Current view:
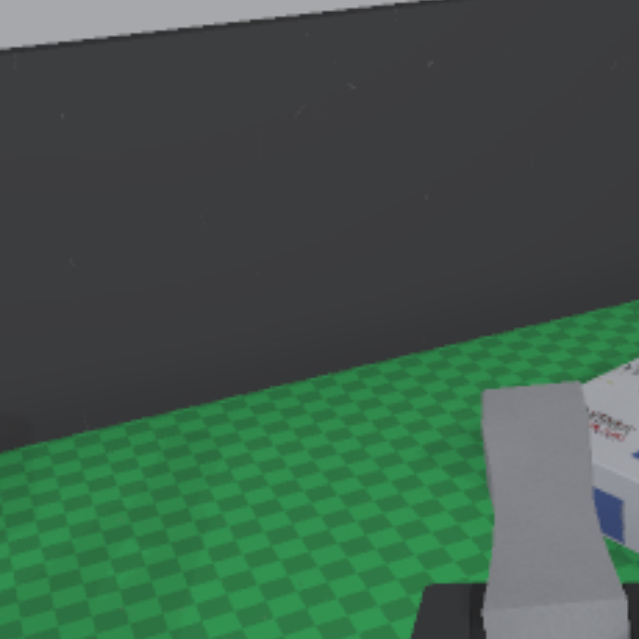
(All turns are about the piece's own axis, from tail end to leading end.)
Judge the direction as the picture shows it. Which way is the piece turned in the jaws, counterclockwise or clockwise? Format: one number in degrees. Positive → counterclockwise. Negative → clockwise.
+5
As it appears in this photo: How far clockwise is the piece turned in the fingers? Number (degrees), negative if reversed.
-5
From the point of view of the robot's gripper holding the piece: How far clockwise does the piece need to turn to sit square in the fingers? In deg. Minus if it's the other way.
+5
